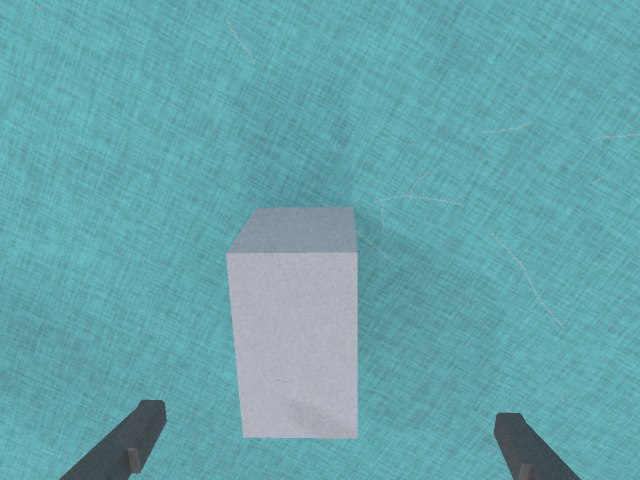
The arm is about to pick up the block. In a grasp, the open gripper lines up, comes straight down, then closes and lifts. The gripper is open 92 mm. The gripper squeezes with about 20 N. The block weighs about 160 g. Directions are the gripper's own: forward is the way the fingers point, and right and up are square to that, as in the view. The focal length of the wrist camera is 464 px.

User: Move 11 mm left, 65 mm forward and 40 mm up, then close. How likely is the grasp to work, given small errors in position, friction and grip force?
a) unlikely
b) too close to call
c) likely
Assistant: b

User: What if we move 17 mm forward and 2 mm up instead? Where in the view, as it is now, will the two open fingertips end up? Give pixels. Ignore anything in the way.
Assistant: [185, 369] and [477, 379]

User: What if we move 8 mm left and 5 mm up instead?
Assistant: [137, 394] and [468, 406]
